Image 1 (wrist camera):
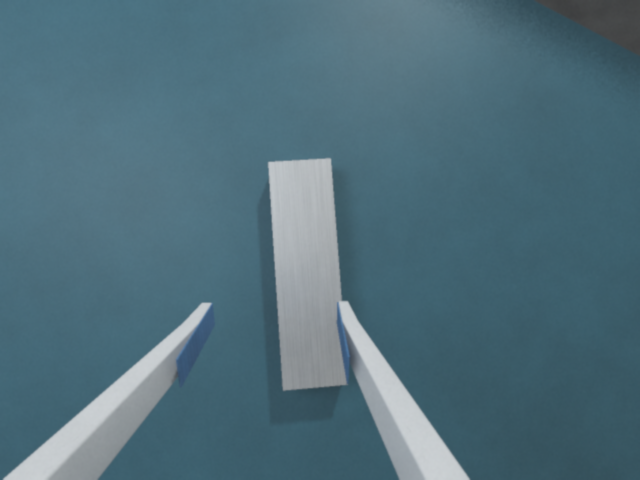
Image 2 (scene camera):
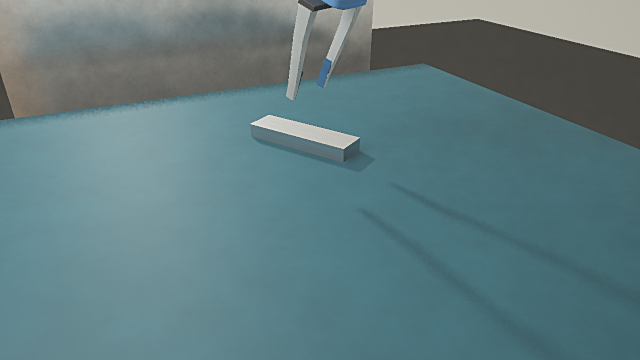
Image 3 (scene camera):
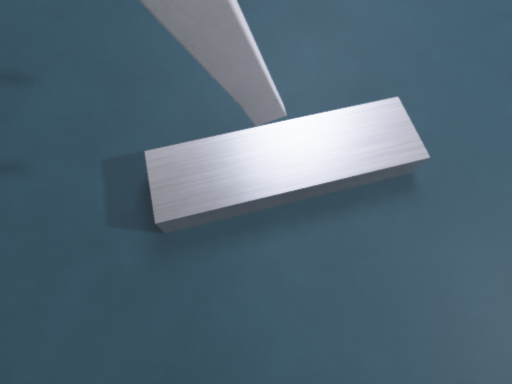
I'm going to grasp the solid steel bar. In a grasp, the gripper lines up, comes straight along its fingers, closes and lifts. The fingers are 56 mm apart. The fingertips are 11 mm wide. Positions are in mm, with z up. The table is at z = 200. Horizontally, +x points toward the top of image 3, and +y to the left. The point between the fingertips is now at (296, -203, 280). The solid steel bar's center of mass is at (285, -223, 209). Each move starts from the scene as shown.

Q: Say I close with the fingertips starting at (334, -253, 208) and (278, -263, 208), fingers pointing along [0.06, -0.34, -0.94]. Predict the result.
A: A finger hits the solid steel bar on the way in.

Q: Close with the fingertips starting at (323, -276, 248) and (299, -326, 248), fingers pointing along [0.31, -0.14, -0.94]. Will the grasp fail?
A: Yes.

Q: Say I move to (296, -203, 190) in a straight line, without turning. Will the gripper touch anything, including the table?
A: Yes.
